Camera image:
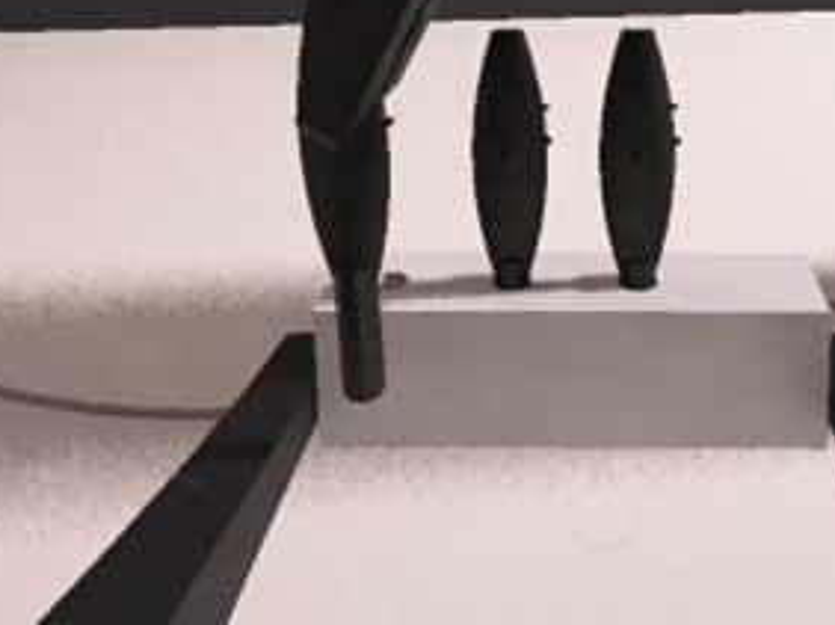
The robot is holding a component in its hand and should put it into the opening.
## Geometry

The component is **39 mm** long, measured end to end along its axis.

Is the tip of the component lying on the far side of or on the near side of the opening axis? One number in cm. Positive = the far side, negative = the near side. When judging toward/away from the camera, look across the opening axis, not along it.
-2.1
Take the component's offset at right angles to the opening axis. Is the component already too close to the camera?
Yes
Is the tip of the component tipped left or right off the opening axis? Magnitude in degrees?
2° right
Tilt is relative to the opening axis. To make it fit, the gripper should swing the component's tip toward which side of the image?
Left
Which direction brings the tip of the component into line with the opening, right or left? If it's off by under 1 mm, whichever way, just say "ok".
right
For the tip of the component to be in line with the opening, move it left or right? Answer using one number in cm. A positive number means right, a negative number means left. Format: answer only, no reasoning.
0.3
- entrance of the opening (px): [387, 280]
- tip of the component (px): [365, 391]
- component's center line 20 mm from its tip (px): [347, 188]
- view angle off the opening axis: 63°
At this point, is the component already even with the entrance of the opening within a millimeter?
yes
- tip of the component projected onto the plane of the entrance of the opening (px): [365, 393]
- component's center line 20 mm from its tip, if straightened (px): [356, 187]
